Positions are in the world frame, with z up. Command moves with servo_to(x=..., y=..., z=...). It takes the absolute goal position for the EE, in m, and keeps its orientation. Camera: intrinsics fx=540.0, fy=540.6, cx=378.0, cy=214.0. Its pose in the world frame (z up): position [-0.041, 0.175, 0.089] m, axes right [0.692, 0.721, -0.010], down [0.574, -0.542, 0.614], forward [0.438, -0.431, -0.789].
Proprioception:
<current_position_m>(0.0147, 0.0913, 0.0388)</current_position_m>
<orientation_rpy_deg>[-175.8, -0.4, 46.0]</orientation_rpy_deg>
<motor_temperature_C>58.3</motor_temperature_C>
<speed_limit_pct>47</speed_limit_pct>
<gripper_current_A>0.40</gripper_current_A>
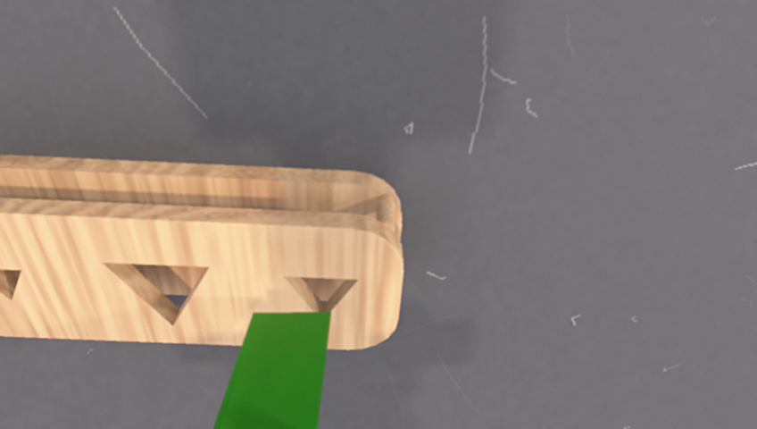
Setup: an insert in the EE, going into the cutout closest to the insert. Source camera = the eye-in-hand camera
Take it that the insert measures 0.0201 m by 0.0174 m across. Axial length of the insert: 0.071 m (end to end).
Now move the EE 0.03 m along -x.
servo_to(x=-0.0153, y=0.0913, z=0.0388)
